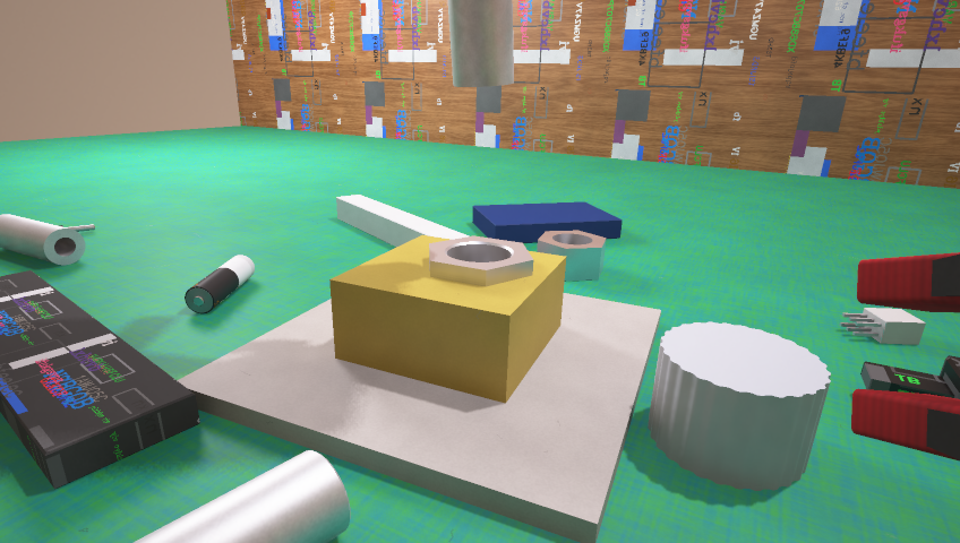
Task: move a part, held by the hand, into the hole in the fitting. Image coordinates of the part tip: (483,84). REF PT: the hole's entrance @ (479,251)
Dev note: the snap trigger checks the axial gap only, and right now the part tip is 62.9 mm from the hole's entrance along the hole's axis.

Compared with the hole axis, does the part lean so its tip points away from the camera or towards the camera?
away
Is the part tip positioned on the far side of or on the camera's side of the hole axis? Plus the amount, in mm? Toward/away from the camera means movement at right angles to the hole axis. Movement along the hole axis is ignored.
far side, 1.4 mm
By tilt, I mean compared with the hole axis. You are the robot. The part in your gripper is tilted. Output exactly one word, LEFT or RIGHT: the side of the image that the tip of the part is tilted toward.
RIGHT
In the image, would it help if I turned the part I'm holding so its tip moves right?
No
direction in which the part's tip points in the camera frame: [0.05, 0.92, 0.40]
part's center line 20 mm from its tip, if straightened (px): (485,23)
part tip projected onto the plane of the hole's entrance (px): (479,250)
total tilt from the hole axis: 6°
